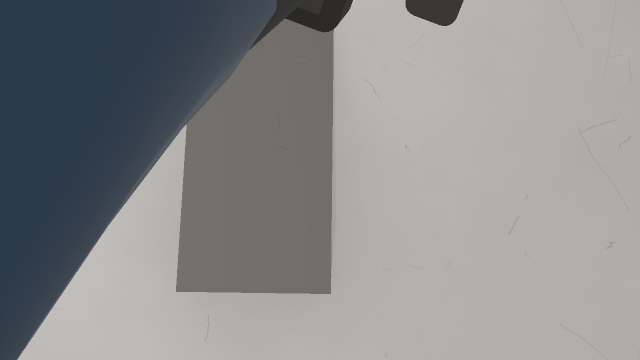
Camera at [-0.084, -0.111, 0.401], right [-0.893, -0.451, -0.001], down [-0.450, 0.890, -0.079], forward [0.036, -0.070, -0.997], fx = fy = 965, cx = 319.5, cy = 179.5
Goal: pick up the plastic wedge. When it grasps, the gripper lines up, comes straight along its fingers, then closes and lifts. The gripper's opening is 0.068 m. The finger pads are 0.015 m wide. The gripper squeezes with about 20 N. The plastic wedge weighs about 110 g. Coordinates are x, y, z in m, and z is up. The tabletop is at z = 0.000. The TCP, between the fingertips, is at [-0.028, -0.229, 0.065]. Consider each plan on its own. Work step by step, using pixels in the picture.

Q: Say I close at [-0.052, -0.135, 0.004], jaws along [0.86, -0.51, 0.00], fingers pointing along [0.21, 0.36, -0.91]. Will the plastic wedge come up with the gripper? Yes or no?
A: Open fingertips: [231, 101] and [319, 239]
Their height above the table: 0.004 m
Way in: a finger hits the plastic wedge at [331, 243].
Answer: No

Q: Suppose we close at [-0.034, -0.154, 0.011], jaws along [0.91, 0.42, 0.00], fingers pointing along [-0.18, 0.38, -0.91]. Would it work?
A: Open fingertips: [175, 104] and [341, 109]
Their height above the table: 0.011 m
Way in: clear.
The fingers overlap it by 0.004 m from their tips.
Width at the pads: 0.058 m
Once gripped, the pads press on it head-on.
Weight: about 110 g
Center of mass: [259, 186]
The pads can hold that.
Answer: Yes.

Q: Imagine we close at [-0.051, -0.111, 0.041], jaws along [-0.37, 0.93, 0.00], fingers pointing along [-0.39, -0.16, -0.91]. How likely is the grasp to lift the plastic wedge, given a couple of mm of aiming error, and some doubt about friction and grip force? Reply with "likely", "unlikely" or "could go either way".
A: Open fingertips: [232, 308] and [249, 127]
Their height above the table: 0.041 m
Way in: clear.
Between the pads: nothing. They close 0.005 m short of it.
Answer: unlikely

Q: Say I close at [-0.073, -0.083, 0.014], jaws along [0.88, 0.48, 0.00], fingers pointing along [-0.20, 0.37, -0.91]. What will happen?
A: Open fingertips: [177, 309] and [347, 303]
Their height above the table: 0.014 m
Way in: clear.
The fingers overlap it by 0.023 m from their tips.
Width at the pads: 0.058 m
Once gripped, the pads press on it head-on.
Weight: about 110 g
Center of mass: [259, 186]
The pads can hold that.
Answer: It's held firmly, and lifts cleanly.

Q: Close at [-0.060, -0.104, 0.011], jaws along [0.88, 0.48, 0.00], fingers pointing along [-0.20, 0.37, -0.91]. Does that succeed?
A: Open fingertips: [173, 249] and [342, 244]
Their height above the table: 0.011 m
Way in: clear.
The fingers overlap it by 0.019 m from their tips.
Width at the pads: 0.059 m
Once gripped, the pads press on it head-on.
Weight: about 110 g
Center of mass: [259, 186]
The pads can hold that.
Answer: Yes.
